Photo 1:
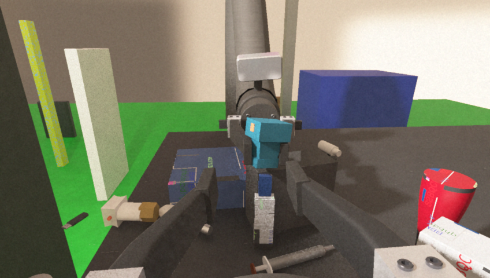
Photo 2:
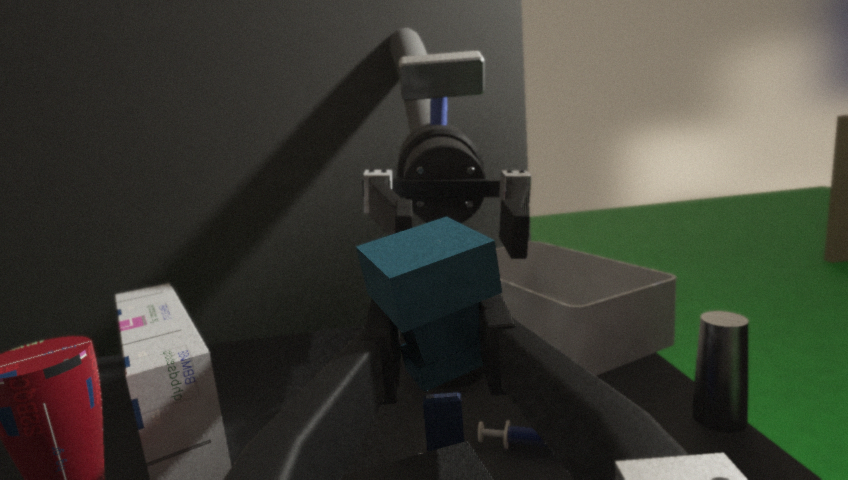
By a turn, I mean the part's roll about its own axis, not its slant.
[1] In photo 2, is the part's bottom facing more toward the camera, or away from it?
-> Away
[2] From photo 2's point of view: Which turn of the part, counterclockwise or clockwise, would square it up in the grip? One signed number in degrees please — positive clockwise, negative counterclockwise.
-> 23
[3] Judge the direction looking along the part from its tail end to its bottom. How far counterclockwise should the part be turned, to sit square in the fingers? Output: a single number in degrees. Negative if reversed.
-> -23
